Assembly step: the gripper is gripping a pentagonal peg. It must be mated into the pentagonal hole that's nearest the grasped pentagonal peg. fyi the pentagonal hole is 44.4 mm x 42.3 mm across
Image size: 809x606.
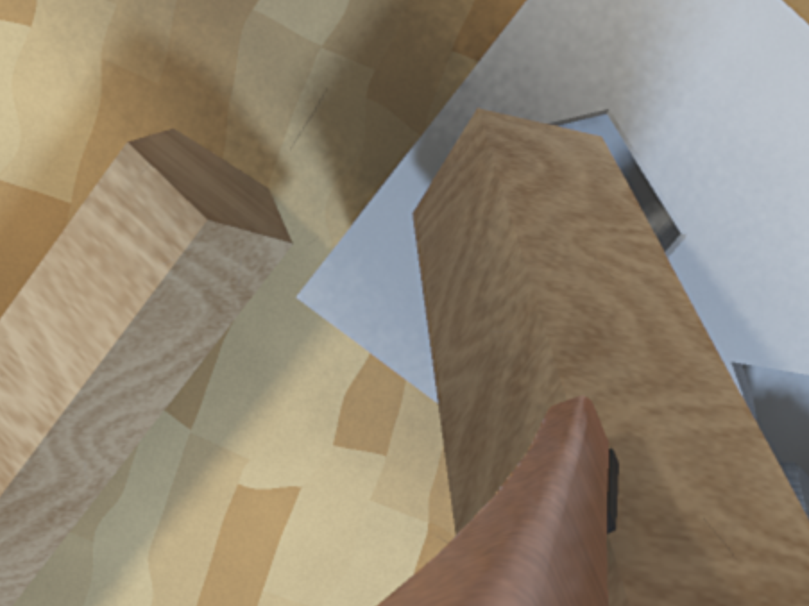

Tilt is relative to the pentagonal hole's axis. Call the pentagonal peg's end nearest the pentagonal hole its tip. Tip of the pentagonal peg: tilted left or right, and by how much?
Left by 14°
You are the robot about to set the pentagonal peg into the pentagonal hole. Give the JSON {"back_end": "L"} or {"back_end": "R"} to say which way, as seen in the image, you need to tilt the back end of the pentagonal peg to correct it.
{"back_end": "L"}
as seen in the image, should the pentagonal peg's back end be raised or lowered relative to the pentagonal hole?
it should be raised.
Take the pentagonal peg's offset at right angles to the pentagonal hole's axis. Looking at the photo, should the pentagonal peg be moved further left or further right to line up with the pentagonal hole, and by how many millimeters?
Further right, 7 mm
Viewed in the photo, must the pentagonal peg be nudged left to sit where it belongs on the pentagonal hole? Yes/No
No
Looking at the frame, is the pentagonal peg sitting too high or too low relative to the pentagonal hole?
Too high
